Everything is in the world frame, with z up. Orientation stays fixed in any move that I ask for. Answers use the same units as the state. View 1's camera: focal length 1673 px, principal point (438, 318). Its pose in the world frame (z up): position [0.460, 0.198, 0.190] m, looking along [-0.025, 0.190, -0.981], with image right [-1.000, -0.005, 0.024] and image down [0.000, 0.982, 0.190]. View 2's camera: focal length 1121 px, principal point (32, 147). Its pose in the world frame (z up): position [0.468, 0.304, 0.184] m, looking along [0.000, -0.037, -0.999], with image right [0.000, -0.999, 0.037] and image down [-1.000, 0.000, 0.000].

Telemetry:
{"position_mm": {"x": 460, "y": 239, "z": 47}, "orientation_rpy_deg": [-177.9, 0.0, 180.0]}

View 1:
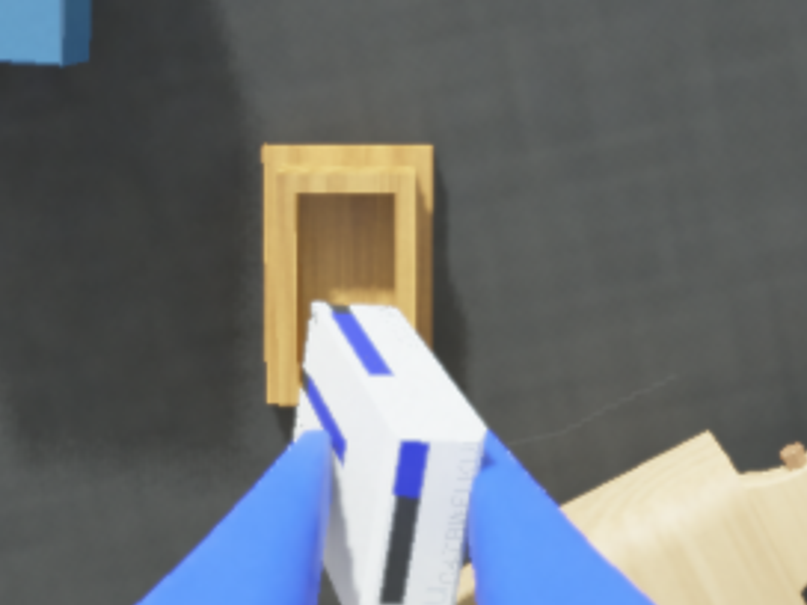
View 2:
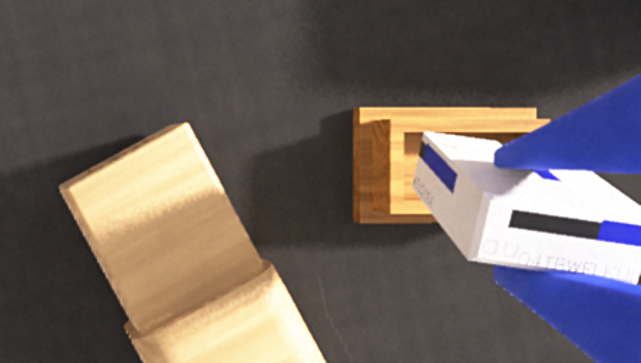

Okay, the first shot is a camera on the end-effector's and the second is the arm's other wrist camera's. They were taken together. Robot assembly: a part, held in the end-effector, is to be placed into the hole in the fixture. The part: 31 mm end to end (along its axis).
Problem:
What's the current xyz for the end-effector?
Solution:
{"x": 460, "y": 239, "z": 47}
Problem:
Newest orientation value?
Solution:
[-177.9, 0.0, 180.0]
